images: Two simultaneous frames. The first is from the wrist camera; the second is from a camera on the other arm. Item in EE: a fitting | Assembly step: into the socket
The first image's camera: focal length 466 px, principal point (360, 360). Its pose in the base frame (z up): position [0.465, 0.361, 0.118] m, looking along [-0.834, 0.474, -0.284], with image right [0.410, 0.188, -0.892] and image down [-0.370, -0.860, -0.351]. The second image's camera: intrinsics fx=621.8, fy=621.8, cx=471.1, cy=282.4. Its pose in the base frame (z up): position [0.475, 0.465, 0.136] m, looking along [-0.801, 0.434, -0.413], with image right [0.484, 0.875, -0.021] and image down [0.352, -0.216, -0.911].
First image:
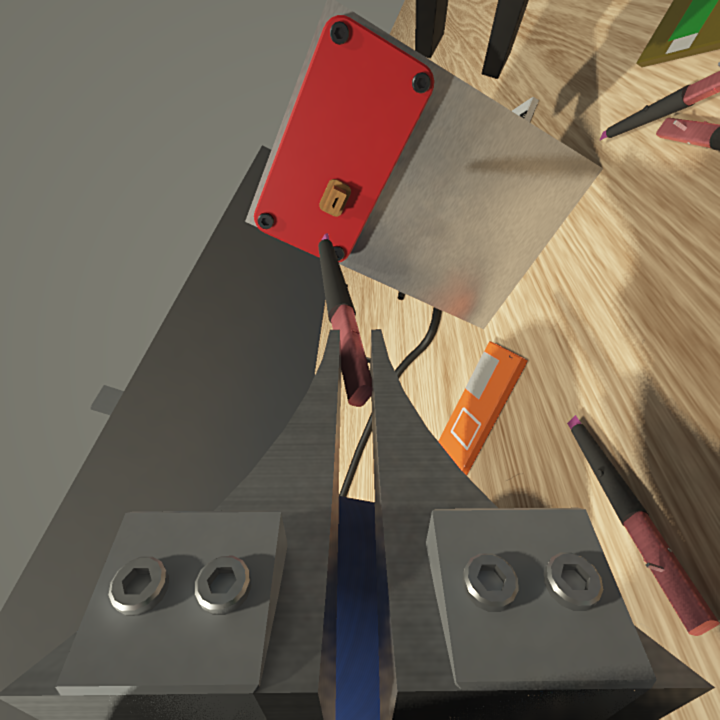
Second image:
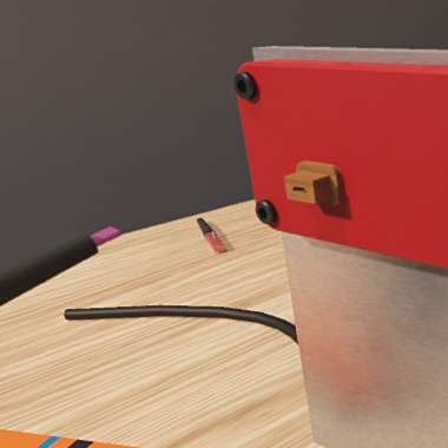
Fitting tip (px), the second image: (115, 230)
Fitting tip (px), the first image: (323, 238)
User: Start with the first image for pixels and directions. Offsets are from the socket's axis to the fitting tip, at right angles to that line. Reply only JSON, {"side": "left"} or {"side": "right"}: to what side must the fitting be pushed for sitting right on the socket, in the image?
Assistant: {"side": "right"}
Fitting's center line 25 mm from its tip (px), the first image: (334, 282)
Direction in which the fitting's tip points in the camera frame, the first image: [-0.17, -0.67, 0.72]
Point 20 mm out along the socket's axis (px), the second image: (229, 213)
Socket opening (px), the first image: (335, 202)
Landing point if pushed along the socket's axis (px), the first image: (326, 199)
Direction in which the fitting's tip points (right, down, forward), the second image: [0.57, -0.51, 0.65]
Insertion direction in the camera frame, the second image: [0.52, -0.36, 0.77]
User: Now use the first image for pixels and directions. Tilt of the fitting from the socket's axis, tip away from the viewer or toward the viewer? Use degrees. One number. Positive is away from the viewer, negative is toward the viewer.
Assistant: -8
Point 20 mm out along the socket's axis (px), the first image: (334, 218)
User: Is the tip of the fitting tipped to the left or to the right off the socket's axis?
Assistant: Left
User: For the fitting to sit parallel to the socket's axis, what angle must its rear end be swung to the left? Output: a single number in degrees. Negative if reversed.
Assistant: 8
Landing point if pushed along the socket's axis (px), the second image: (296, 174)
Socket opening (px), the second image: (299, 189)
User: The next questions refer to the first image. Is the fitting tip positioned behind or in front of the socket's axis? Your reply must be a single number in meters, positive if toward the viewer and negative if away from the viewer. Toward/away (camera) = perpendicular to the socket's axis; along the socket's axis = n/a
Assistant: 0.0011
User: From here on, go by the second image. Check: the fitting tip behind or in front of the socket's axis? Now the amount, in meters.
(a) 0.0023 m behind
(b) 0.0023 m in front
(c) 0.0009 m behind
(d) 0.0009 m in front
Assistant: d
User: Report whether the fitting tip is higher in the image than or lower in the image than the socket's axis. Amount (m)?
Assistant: 0.0035 m higher
